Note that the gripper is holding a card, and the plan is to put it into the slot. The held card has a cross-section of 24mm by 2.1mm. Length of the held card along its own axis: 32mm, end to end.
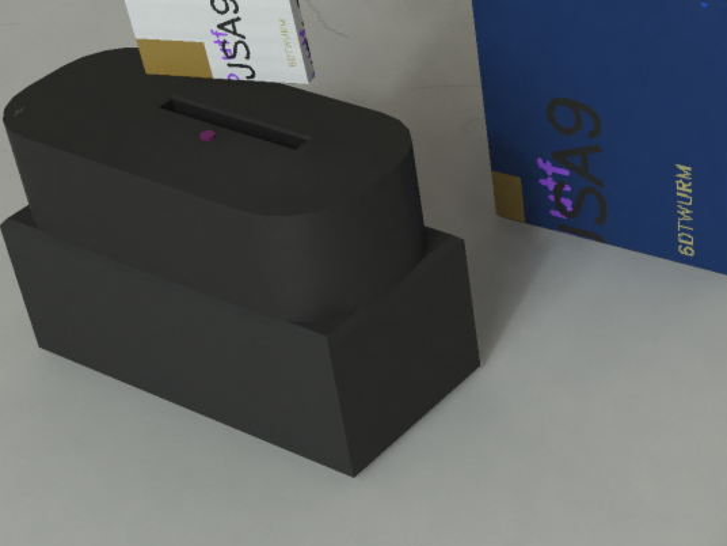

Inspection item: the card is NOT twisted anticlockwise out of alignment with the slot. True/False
False
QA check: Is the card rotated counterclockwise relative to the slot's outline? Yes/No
Yes
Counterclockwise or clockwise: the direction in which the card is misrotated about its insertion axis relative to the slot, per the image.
counterclockwise
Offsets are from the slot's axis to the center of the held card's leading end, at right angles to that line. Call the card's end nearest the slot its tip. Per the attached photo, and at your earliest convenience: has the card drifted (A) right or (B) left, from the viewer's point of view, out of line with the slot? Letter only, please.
A
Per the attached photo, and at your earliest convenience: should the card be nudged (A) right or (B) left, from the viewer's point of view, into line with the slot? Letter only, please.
B
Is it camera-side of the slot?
No.
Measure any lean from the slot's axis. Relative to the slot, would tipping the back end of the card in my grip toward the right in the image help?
Yes
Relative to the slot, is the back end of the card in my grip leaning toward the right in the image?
No
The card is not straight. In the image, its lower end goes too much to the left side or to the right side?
right
